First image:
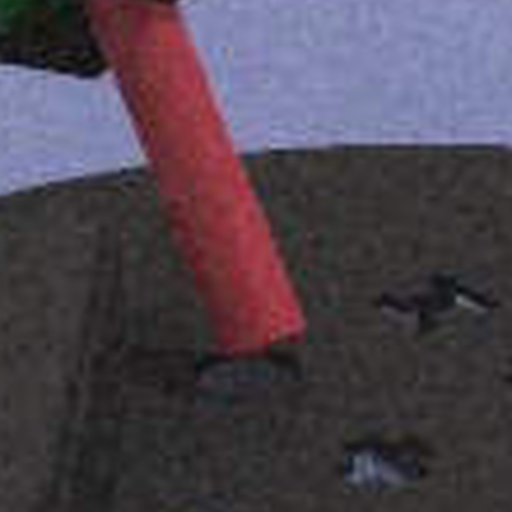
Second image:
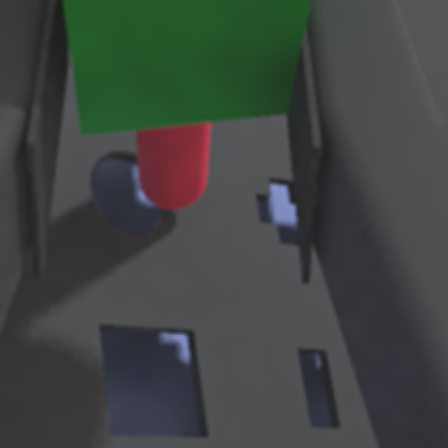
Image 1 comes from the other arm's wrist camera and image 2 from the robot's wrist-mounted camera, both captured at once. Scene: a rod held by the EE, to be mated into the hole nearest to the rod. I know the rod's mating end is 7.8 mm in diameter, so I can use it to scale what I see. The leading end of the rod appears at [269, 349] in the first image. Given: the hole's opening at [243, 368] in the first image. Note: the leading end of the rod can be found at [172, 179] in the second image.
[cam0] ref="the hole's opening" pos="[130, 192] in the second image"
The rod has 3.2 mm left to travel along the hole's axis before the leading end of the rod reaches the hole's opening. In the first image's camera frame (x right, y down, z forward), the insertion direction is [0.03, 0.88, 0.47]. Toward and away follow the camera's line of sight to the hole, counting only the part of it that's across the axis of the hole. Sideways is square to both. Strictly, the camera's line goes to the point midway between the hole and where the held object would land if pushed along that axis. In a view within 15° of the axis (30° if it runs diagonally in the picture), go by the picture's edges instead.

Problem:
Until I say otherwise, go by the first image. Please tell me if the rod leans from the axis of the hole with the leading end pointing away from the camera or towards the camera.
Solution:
towards
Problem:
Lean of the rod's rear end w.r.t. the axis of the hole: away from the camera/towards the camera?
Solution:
away
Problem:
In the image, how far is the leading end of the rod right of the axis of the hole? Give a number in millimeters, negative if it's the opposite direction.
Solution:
3
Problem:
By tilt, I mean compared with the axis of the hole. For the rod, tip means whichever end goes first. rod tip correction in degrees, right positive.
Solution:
-18
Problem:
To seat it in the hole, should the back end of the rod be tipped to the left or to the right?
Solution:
right
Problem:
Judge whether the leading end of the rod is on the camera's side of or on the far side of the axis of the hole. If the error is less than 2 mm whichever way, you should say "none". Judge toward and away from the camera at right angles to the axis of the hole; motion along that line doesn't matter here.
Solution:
camera's side
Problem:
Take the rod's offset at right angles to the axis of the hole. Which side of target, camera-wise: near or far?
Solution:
Near.
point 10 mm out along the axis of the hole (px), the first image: [236, 270]
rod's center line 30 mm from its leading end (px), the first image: [145, 41]
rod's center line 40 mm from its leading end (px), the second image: [174, 14]
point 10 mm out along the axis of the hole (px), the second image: [175, 155]
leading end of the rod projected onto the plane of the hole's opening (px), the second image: [158, 190]
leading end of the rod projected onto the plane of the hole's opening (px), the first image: [271, 380]
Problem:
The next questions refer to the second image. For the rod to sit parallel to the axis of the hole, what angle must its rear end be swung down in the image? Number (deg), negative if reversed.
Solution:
17
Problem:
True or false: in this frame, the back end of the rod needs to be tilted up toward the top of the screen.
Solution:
False
